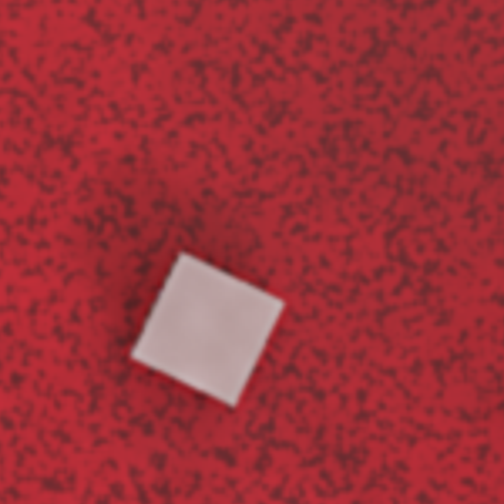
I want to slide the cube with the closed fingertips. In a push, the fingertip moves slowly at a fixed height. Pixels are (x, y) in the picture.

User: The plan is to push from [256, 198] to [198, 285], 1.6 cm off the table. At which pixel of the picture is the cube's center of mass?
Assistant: [203, 329]

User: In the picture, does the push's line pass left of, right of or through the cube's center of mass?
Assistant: Left of it

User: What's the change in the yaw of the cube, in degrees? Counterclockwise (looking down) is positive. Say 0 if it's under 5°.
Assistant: 26
